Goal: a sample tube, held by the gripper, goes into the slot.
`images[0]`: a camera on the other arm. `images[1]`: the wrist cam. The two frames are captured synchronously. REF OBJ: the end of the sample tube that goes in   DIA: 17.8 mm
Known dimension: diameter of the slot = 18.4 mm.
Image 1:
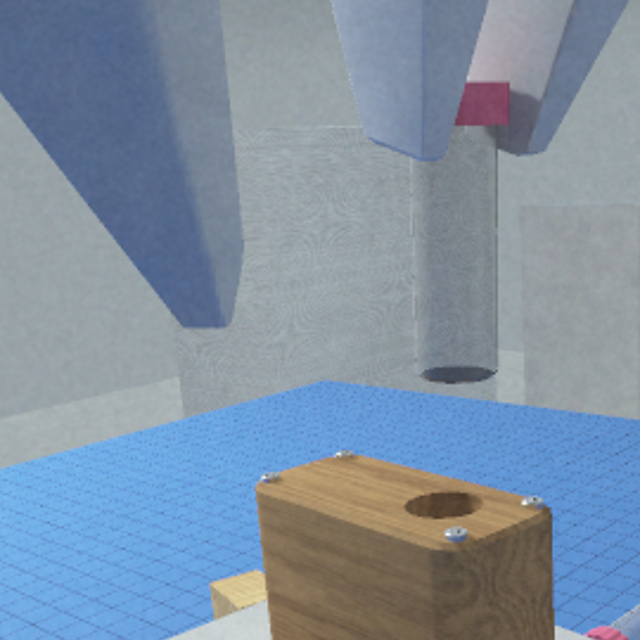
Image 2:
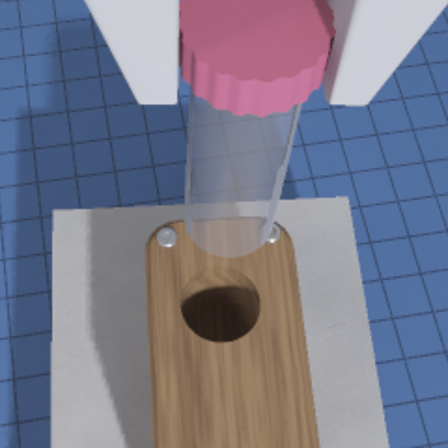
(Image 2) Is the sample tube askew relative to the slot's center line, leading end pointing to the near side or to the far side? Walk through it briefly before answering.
If it were straight, the sample tube would be seen about 26° from end-on
It's seen about 29° from end-on
Its back end leans 29 - 26 = 3° to the far side, so its leading end points to the near side
Answer: Near side
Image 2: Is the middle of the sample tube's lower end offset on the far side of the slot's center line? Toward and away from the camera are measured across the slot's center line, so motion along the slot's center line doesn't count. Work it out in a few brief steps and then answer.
Image 2: leading end at [228, 219], slot at [220, 303]
Image 1: leading end at [457, 374], slot at [444, 504]
Let g be the gap along the axis, d the offset away from image 2's camera, and s the offset to the right in image 2
s ≈ -1.2 mm
In image 2 it looks 16.7 mm out along the axis: 0.34 g + 0.94 d + 0.01 s = 16.7
In image 1 it looks 27.9 mm out along the axis: 0.94 g - 0.28 d - 0.17 s = 27.9
Solving: g = 31.4 mm, d = 6.4 mm
Answer: Yes
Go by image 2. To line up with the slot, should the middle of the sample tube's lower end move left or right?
Right
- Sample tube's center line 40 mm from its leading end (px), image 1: [454, 183]
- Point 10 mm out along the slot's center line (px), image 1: [442, 463]
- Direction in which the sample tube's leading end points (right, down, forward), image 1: [0.03, 0.95, 0.30]
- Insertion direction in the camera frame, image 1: [0.06, 0.96, 0.26]
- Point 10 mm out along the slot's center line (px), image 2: [223, 288]
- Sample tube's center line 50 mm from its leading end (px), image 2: [250, 59]
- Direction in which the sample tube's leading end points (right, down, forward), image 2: [-0.02, 0.49, 0.87]
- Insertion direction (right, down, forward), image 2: [-0.02, 0.45, 0.89]
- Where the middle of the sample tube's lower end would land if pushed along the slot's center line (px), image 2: [219, 277]
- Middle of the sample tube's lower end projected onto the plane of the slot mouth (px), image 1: [463, 510]
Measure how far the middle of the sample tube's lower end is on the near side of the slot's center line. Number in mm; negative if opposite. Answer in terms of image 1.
4.9
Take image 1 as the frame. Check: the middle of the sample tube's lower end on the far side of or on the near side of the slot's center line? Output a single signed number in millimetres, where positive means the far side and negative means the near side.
-4.9
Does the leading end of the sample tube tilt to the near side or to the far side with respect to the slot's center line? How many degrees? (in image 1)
Far side, 2°
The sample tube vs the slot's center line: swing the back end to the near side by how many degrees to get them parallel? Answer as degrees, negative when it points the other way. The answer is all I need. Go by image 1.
-2
